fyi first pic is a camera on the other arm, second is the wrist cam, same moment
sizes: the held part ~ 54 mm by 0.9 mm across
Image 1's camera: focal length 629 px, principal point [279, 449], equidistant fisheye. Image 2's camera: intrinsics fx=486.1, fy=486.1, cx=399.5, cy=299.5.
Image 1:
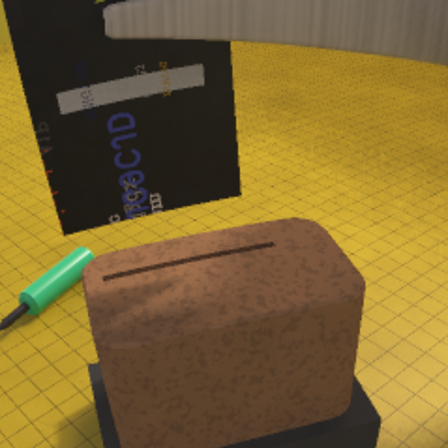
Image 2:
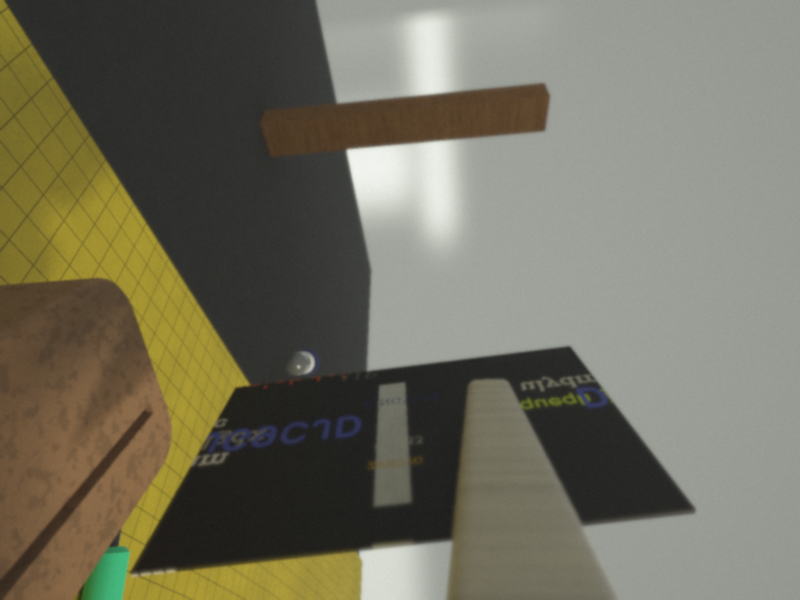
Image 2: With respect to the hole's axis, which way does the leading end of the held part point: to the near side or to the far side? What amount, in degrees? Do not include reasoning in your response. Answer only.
Near side, 1°

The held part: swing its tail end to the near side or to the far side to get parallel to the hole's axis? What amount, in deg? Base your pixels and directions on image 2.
Near side, 1°

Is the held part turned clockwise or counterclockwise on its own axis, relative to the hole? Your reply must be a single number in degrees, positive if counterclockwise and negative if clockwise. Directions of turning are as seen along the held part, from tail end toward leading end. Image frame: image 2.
-3

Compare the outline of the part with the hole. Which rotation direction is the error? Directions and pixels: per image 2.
Clockwise

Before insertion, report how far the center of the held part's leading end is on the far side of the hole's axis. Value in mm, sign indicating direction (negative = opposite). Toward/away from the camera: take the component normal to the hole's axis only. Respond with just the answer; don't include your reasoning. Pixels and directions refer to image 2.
7.6

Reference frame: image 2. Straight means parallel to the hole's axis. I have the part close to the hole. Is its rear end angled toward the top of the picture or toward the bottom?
Top

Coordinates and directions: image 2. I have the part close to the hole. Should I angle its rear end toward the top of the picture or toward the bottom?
Bottom
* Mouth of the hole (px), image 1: [190, 259]
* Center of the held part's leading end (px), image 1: [152, 213]
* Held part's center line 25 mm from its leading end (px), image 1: [139, 139]
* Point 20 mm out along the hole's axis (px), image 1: [185, 204]
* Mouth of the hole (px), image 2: [77, 498]
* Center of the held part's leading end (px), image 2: [195, 458]
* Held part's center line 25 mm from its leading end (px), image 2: [316, 443]
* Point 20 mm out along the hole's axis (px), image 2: [179, 493]
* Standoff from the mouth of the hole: 18.7 mm
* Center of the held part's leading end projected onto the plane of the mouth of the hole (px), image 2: [108, 462]
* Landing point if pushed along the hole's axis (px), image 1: [159, 265]
